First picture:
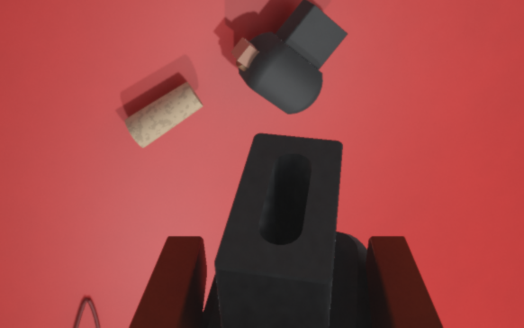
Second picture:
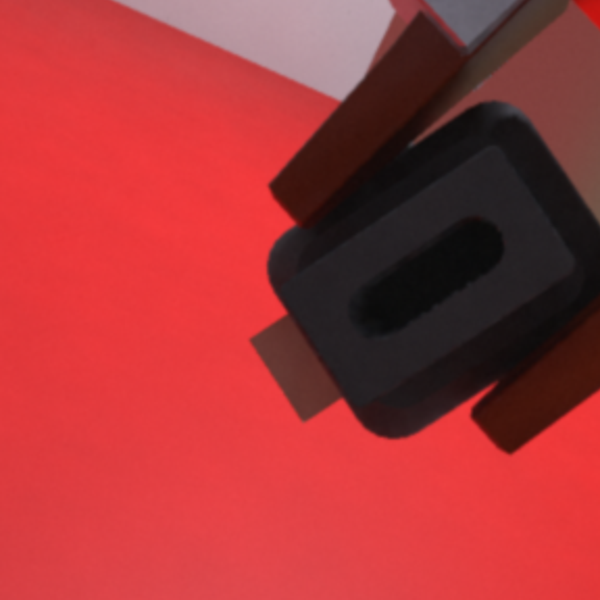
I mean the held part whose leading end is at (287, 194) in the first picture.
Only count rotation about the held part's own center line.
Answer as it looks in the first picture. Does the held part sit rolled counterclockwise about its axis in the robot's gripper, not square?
no
